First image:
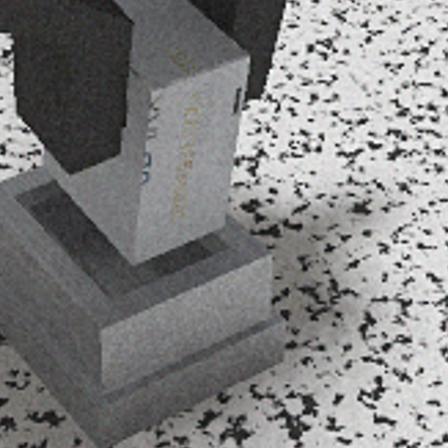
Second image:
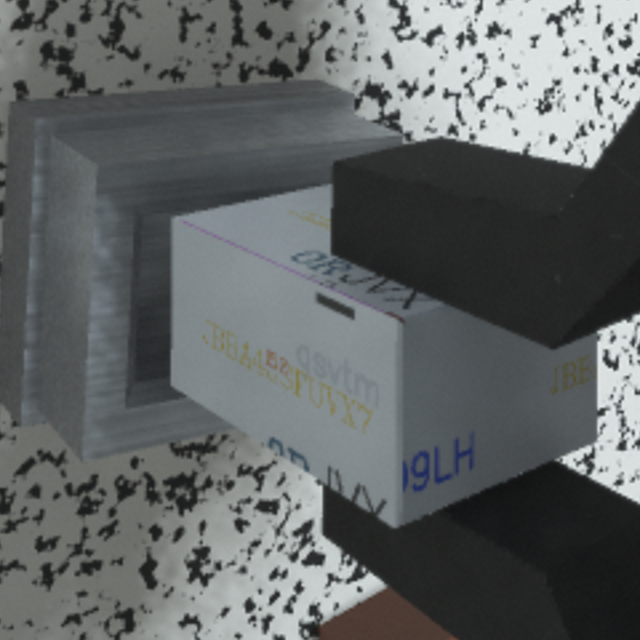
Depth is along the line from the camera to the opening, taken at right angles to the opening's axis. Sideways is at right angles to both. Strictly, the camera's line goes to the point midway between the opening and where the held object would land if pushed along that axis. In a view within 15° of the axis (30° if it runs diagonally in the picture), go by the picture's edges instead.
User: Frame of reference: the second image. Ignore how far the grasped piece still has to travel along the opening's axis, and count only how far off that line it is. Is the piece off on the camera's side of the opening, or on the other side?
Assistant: the camera's side
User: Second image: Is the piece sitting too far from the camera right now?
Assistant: No
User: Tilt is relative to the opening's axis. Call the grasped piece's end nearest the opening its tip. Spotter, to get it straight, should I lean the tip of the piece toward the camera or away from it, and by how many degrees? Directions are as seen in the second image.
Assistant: Away from the camera, 5°
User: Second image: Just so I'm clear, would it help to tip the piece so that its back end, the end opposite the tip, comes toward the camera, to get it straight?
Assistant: Yes
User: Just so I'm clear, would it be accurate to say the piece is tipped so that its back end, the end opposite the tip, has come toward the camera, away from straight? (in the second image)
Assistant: No
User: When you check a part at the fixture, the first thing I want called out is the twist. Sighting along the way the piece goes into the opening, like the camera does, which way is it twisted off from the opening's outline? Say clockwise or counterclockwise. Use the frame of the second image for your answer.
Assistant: counterclockwise
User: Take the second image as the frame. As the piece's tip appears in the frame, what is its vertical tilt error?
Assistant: Tip tilted down
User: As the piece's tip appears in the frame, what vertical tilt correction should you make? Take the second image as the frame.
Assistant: Tip tilted up
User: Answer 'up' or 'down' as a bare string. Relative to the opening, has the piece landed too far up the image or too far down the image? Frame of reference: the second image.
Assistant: up
